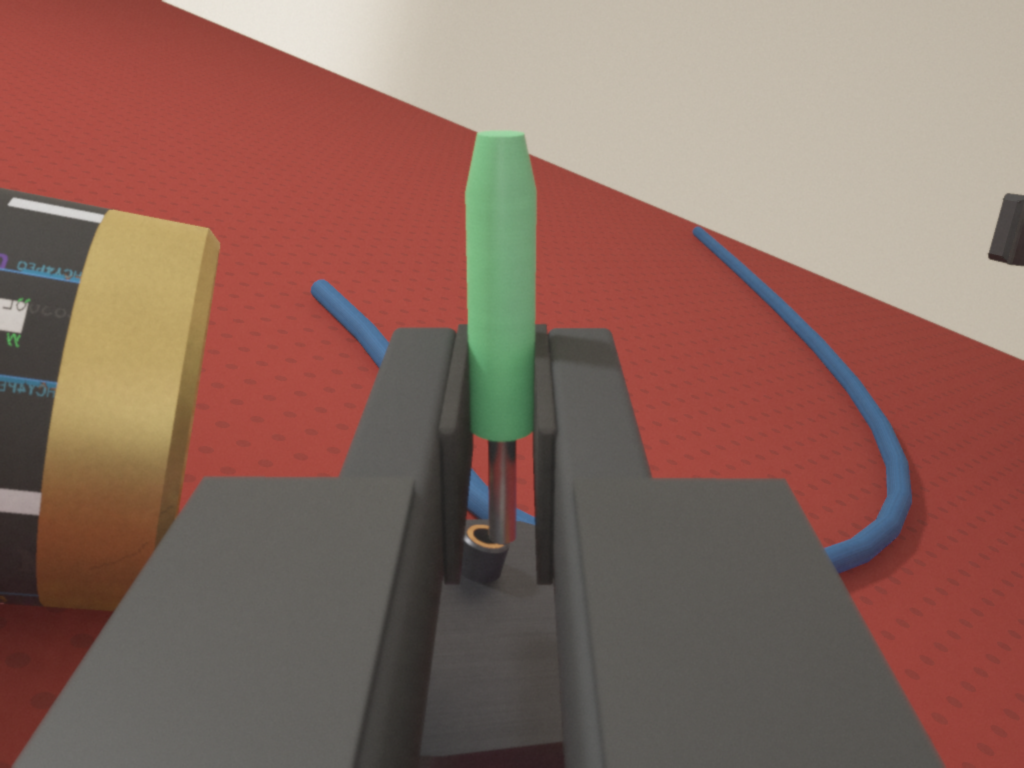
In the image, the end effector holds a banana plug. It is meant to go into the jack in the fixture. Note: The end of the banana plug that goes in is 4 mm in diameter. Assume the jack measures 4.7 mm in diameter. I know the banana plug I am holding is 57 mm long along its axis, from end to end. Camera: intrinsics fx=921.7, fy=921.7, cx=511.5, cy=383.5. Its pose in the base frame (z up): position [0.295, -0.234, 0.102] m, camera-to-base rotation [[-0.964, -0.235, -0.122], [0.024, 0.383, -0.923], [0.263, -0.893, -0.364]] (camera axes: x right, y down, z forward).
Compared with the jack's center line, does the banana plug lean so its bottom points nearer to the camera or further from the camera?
Further

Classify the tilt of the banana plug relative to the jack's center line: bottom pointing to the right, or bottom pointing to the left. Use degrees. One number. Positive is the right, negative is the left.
15

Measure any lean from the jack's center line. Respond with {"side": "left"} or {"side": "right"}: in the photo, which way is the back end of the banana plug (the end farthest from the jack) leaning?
{"side": "left"}

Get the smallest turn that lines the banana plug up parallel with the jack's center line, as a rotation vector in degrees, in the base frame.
[0, -15, 0]

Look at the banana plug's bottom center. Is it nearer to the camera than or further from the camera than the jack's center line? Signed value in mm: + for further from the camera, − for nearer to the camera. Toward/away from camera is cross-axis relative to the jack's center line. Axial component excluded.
-11.8

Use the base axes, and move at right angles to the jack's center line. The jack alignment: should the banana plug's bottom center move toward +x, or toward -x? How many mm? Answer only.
+x, 0.5 mm

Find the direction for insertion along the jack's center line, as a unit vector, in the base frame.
[0.00, 0.00, -1.00]
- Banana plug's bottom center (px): (502, 539)
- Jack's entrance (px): (486, 536)
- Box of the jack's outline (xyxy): [472, 528, 501, 544]
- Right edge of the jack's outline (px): (500, 540)
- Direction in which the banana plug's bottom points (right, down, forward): [0.00, 0.92, 0.38]
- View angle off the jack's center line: 59°
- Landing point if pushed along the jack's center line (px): (489, 580)
